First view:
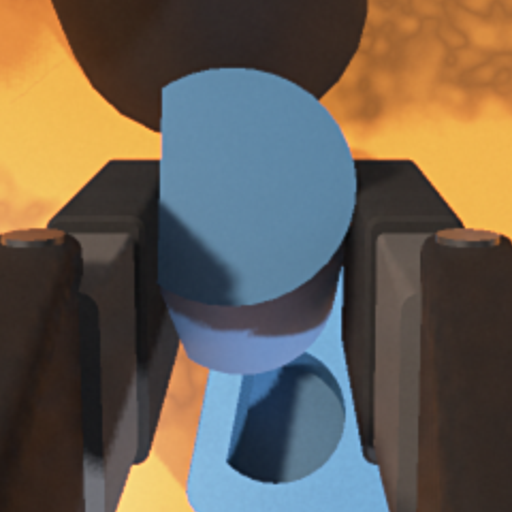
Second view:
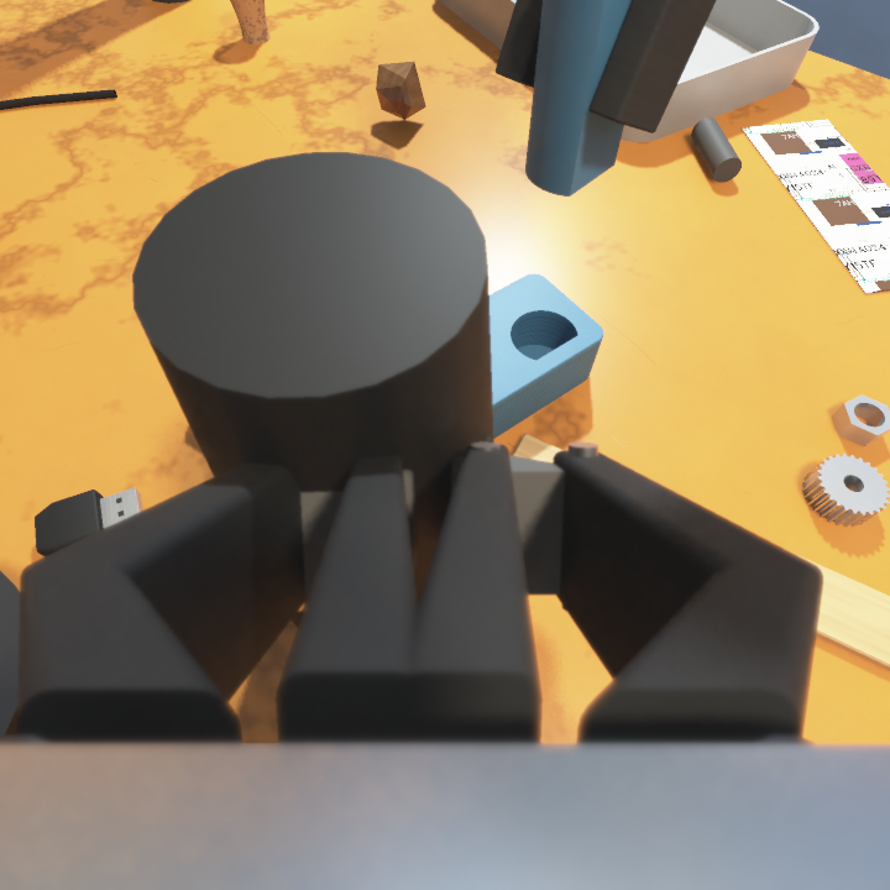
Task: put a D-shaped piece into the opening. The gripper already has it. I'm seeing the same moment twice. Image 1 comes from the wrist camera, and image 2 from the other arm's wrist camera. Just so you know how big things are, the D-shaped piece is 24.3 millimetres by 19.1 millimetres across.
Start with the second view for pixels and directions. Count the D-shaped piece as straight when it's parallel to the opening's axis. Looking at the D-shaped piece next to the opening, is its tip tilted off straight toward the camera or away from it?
Its tip is tilted off toward the camera.
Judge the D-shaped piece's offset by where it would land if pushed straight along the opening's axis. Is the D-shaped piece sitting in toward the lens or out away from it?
in
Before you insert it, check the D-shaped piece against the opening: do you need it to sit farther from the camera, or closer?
Farther
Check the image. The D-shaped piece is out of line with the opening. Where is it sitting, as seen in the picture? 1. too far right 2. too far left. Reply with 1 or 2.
2
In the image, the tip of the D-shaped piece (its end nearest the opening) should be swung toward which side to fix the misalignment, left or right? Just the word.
left
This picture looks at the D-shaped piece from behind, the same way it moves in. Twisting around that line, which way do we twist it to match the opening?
Clockwise.
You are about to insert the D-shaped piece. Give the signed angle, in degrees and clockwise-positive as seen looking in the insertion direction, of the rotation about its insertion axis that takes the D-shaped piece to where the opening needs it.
+10°
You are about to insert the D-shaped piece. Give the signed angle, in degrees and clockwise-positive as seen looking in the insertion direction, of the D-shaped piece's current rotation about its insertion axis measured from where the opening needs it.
-10°
